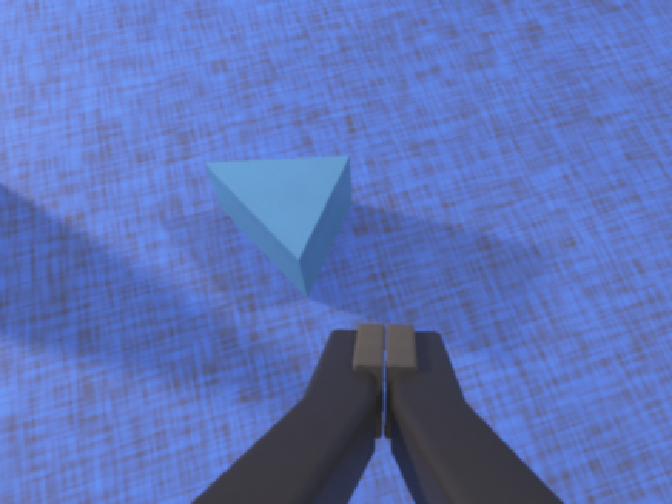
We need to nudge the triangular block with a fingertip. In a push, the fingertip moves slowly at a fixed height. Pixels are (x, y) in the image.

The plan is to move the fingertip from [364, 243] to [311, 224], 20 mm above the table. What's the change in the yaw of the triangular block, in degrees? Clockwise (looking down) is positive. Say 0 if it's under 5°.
0

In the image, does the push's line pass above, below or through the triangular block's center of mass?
Through it

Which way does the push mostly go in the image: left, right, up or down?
left
